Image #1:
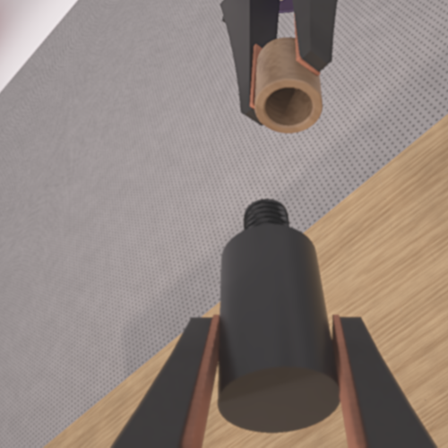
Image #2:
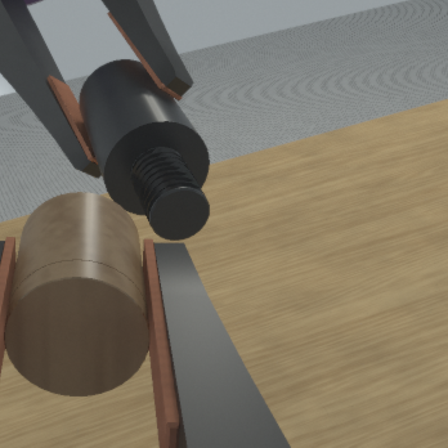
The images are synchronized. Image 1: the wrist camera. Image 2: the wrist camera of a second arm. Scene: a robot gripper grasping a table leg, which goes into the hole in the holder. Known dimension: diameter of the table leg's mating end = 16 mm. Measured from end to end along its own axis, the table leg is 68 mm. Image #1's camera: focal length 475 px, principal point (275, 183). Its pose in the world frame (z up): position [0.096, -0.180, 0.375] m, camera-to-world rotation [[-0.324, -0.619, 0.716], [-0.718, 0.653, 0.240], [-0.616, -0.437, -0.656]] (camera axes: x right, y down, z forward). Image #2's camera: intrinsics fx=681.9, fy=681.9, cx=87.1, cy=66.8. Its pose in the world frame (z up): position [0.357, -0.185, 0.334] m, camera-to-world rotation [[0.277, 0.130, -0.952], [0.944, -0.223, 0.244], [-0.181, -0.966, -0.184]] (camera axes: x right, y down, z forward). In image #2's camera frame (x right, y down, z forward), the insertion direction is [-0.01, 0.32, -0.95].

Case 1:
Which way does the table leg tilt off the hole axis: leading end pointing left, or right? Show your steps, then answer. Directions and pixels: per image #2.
Leading end at (180, 215)
50 mm back along its center line: (133, 123)
If it were straight, that would be at (161, 131)
The difference has a component of 26.9 px left
At about 3.2 px/mm, that's 26.9 / 3.2 = 8.4 mm
Its back end leans asin(8.4 / 50) = 10° that way, so its leading end points right
Answer: Right
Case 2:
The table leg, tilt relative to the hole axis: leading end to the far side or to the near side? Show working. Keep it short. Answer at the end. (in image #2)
Leading end at (180, 215)
50 mm back along its center line: (133, 123)
If it were straight, that would be at (161, 131)
The difference has a component of 12.3 px to the near side
At about 2.93 px/mm, that's 12.3 / 2.93 = 4.2 mm
Its back end leans asin(4.2 / 50) = 5° that way, so its leading end points to the far side
Answer: Far side
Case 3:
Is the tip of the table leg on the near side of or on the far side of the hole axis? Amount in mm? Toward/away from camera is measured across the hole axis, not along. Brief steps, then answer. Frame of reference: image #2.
Image #2: leading end at (180, 215), hole at (80, 243)
Image #1: leading end at (265, 215), hole at (288, 108)
Let g be the gap along the axis, d the offset away from image #2's camera, and s the offset to the right in image #2
s ≈ 22.7 mm
In image #2 it looks 7.4 mm out along the axis: 0.55 g - 0.83 d + 0.12 s = 7.4
In image #1 it looks 36.5 mm out along the axis: 0.61 g + 0.61 d + 0.51 s = 36.5
Solving: g = 28.0 mm, d = 12.9 mm
Answer: Far side, 12.9 mm
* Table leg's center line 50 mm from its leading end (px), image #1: (274, 337)
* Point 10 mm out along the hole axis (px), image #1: (289, 126)
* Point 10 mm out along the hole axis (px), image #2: (81, 217)
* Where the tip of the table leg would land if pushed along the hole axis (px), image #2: (196, 287)
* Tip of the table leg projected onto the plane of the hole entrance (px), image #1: (266, 159)
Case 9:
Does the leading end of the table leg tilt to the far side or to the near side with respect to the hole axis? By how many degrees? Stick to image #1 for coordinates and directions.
Far side, 10°
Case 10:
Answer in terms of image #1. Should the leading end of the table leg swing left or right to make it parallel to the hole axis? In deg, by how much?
Right, 4°
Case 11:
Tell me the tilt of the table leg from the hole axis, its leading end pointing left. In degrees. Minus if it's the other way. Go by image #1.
4
